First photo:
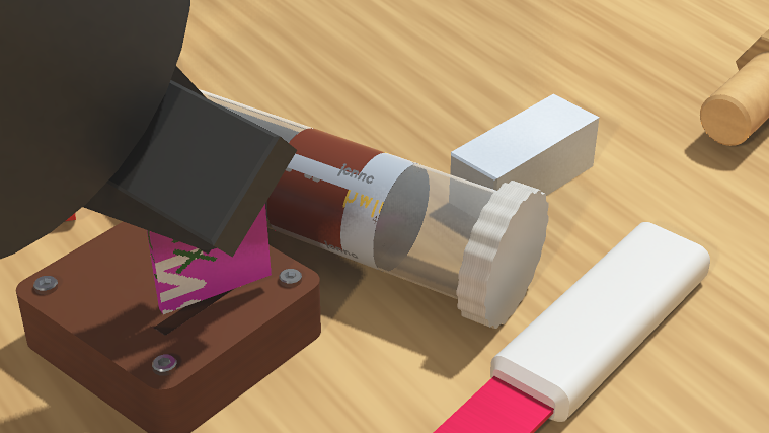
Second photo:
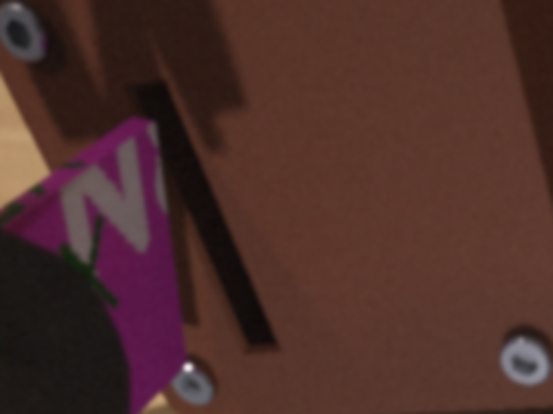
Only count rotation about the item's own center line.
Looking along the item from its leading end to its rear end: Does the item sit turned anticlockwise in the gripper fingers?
Yes
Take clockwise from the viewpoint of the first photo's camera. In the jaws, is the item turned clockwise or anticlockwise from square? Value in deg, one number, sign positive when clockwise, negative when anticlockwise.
19
